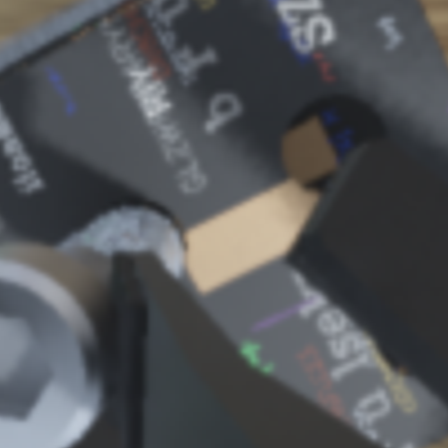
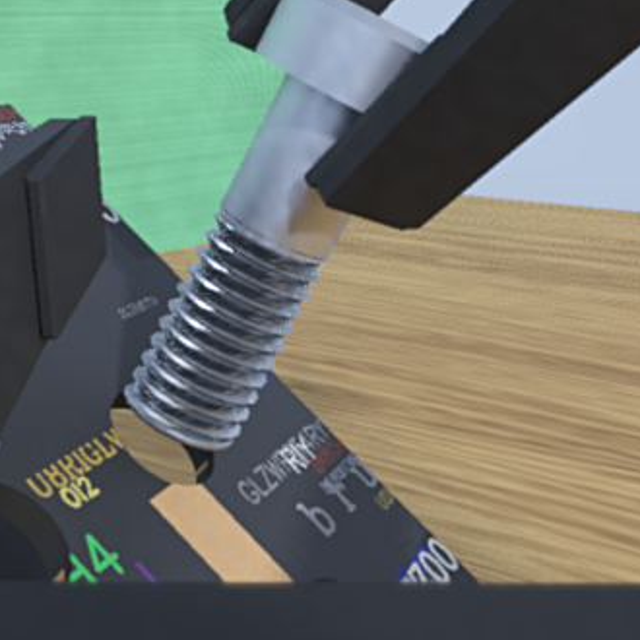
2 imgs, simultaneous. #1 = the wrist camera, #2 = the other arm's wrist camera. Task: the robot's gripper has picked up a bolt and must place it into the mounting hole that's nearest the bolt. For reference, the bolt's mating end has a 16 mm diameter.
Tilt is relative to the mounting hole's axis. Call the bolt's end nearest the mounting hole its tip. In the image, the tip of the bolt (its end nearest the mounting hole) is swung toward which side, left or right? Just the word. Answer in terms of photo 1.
right
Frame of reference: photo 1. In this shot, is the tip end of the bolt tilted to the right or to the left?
It's tilted to the right.
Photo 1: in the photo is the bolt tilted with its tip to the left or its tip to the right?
right
